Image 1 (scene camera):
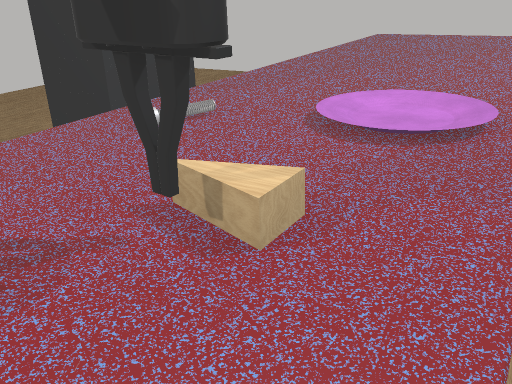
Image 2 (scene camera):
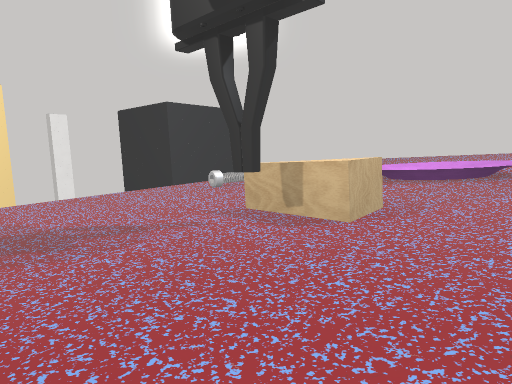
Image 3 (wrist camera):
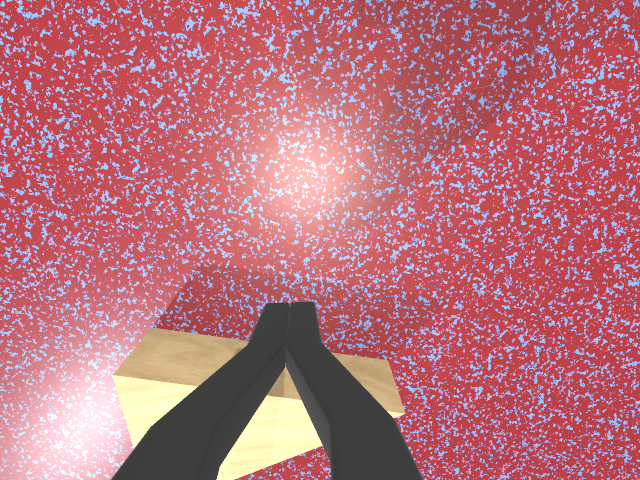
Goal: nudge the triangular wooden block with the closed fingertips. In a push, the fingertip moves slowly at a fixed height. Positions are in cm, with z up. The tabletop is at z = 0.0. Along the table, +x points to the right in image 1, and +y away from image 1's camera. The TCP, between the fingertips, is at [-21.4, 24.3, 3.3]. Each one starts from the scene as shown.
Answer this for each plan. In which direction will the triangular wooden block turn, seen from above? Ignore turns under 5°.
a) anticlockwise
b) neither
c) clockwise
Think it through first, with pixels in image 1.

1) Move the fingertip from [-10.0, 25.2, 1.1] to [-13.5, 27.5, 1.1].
Center of mass: [242, 197]
Path: [330, 211] to [279, 199]
Looking along the push, its line passes 2.5 cm right of the center of mass.
Pushing on the right turns it counterclockwise.
Answer: a

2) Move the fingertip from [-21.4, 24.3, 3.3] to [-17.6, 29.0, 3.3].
Center of mass: [242, 197]
Path: [165, 192] to [225, 167]
Looking along the push, its line passes 2.7 cm left of the center of mass.
Pushing on the left turns it clockwise.
Answer: c

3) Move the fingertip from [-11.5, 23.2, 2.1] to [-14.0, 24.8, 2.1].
Center of mass: [242, 197]
Path: [311, 210] to [273, 201]
The line of the push goes through the center of mass.
That leaves almost no lever to turn it.
Answer: b

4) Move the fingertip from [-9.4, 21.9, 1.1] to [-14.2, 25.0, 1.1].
Center of mass: [242, 197]
Path: [345, 232] to [270, 214]
The line of the push goes through the center of mass.
That leaves almost no lever to turn it.
Answer: b

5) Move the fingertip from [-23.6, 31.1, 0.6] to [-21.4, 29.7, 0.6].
Center of mass: [242, 197]
Path: [156, 191] to [180, 197]
The line of the push goes through the center of mass.
That leaves almost no lever to turn it.
Answer: b

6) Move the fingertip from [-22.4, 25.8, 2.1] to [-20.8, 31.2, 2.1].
Center of mass: [242, 197]
Path: [156, 199] to [189, 172]
Looking along the push, its line passes 5.7 cm left of the center of mass.
Pushing on the left turns it clockwise.
Answer: c

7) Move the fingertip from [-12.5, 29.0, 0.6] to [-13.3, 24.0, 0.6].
Center of mass: [242, 197]
Path: [290, 197] to [284, 226]
Looking along the push, its line passes 3.3 cm left of the center of mass.
Pushing on the left turns it clockwise.
Answer: c

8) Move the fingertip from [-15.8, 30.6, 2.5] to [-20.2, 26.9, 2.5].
Center of mass: [242, 197]
Path: [249, 168] to [189, 187]
Looking along the push, its line passes 3.0 cm right of the center of mass.
Pushing on the right turns it counterclockwise.
Answer: a
